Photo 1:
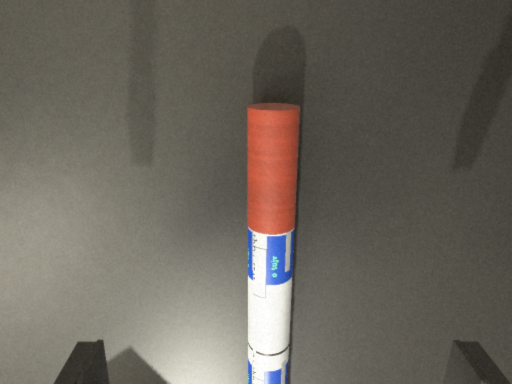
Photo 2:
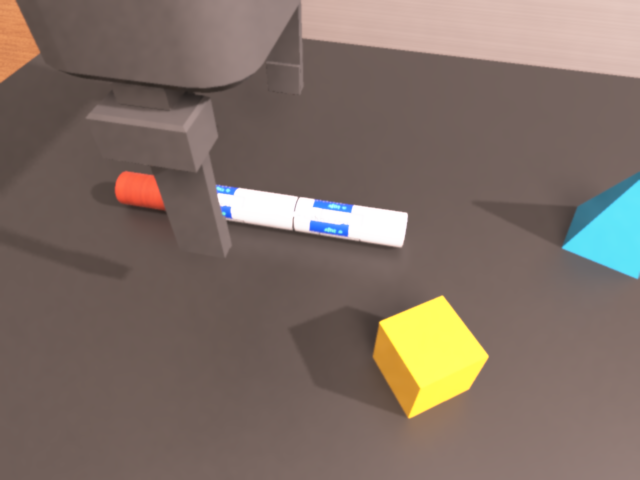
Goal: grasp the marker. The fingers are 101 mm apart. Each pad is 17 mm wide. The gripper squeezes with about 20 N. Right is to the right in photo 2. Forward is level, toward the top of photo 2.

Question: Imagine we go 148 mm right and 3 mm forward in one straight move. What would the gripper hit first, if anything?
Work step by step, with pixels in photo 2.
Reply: Path of the gripper's tip: [253, 155] to [592, 152]
Height above the table: 39 mm to 40 mm
Nothing is in the way.
Answer: Nothing
